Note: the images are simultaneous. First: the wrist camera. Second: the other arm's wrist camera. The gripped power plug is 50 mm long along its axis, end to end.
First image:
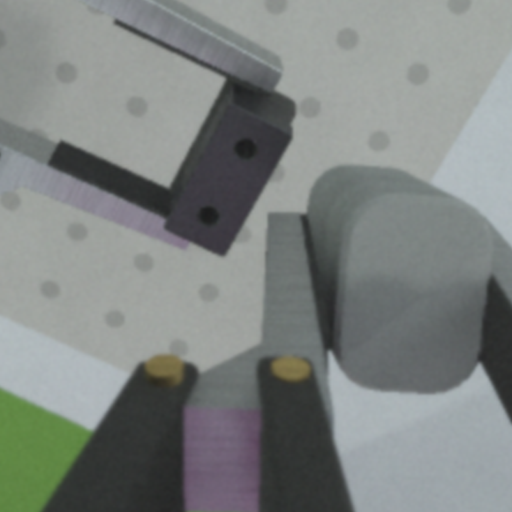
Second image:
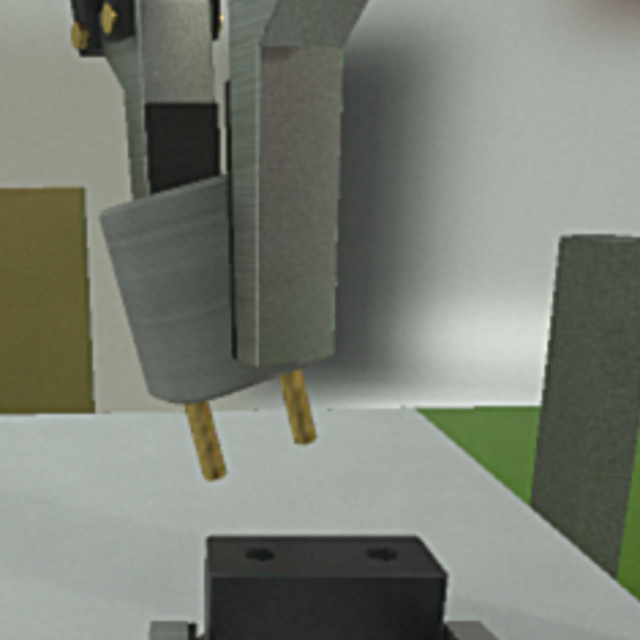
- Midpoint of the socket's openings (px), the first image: (226, 183)
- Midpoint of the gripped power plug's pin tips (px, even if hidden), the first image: (344, 224)
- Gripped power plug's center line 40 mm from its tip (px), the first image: (397, 278)
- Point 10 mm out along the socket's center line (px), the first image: (224, 202)
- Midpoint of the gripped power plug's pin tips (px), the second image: (261, 459)
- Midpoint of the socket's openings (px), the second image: (321, 553)
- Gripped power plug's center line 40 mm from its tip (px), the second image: (207, 240)
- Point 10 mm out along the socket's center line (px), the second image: (324, 492)
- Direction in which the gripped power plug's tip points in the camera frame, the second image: [0.26, 0.92, 0.29]
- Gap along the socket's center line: 7.6 mm
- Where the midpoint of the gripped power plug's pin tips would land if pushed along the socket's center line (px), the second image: (260, 499)
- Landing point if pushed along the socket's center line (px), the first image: (341, 209)

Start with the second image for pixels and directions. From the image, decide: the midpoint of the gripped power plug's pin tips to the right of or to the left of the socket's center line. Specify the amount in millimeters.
Left, 10.6 mm

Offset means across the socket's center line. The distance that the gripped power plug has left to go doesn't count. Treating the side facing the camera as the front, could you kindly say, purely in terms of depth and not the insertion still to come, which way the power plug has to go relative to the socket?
Toward the front

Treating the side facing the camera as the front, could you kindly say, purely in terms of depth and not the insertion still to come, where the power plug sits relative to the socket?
Behind it

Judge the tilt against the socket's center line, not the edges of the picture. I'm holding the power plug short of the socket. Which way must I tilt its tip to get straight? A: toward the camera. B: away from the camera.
A

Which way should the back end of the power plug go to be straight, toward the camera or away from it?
Away from the camera, by 3°.

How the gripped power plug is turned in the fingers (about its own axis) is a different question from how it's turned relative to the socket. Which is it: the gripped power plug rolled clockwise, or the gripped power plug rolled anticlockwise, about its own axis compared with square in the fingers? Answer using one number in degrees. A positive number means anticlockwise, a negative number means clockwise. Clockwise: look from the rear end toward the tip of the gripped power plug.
-4

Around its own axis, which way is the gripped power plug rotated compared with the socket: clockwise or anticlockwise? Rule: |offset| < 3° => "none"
Anticlockwise

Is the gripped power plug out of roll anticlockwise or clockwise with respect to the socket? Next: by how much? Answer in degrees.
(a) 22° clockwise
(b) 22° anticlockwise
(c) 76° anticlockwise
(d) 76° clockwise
b

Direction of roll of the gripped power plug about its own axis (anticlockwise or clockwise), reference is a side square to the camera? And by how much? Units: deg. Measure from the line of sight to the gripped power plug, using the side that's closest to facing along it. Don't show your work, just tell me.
Anticlockwise, 24°
